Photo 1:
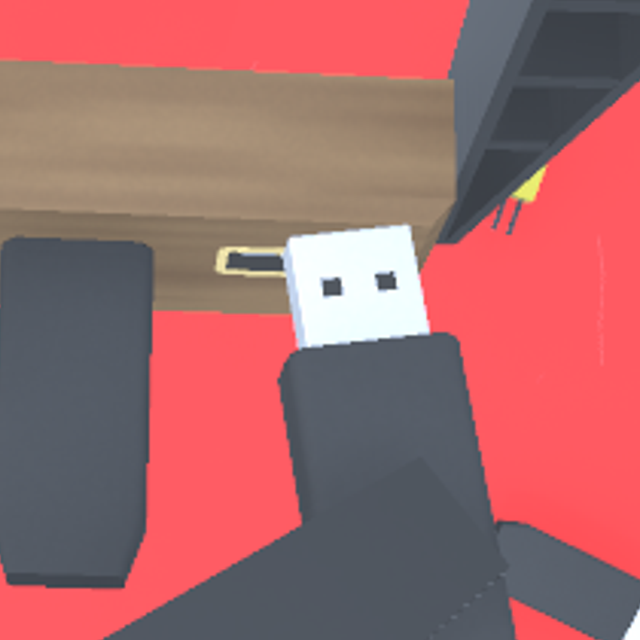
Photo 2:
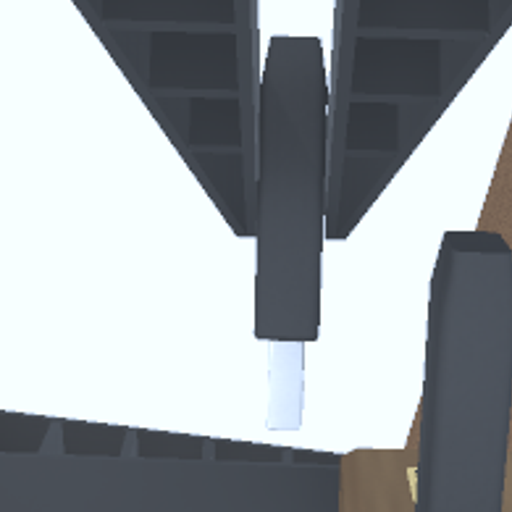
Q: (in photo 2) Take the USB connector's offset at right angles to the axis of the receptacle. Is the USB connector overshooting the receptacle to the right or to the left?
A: left

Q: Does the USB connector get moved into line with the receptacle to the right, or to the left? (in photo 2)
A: right

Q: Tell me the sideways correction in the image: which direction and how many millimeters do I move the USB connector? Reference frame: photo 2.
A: Right, 20.9 mm

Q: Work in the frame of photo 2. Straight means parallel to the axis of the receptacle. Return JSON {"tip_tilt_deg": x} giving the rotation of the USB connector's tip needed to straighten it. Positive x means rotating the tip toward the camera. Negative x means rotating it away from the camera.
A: {"tip_tilt_deg": -10}

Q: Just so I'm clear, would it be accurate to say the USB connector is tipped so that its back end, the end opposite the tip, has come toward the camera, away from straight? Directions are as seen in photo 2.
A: No

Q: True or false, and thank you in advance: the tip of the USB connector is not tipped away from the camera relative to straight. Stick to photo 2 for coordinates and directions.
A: True

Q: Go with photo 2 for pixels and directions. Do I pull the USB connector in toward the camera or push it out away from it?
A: Pull it in toward the camera, 2.7 mm.
